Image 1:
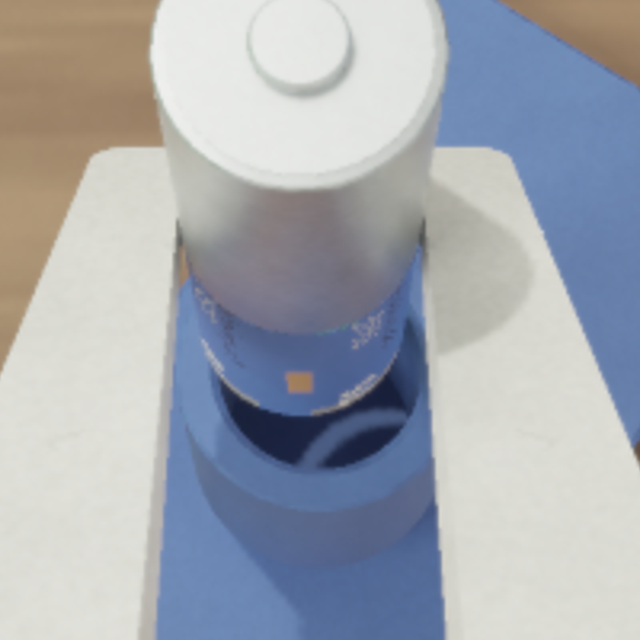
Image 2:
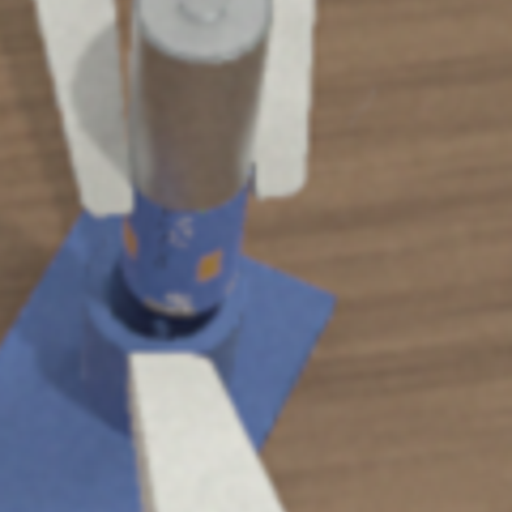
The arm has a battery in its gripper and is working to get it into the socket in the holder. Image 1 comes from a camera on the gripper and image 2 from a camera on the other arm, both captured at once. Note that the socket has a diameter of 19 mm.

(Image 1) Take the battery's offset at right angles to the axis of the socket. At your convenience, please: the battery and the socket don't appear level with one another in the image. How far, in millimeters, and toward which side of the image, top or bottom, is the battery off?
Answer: Toward the top, 2 mm
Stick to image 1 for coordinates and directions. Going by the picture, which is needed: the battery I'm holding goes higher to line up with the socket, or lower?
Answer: lower
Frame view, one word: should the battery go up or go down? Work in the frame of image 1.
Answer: down
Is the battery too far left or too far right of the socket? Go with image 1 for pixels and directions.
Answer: left
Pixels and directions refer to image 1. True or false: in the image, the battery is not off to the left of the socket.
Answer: False
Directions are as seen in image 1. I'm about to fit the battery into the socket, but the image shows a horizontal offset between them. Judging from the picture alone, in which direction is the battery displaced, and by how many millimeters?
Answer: Left, 2 mm.
